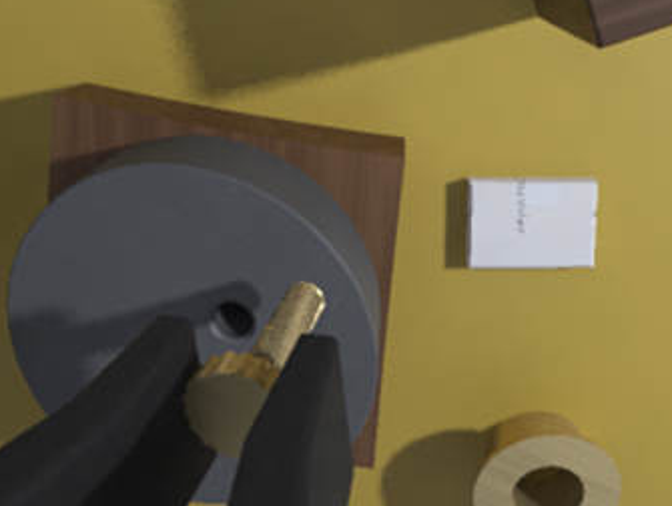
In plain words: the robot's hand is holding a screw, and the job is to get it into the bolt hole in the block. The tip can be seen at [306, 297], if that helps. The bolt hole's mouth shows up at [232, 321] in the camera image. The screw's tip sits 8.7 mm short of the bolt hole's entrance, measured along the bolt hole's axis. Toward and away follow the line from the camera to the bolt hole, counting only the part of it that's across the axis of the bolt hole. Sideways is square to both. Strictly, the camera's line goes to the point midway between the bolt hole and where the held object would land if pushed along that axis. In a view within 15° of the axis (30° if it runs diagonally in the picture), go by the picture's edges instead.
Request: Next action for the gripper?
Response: Swing the screw's rear end 7° to the right and 10° nearer to the camera, pivoting on its tip. Move the screw 9.6 mm to the left and 12.8 mm further from the camera. Then push it straight in.
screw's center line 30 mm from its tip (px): [244, 405]
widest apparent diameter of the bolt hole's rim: 42 px
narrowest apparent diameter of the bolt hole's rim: 35 px
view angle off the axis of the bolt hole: 26°
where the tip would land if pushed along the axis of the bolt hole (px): [311, 278]
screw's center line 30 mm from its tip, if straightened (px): [284, 384]
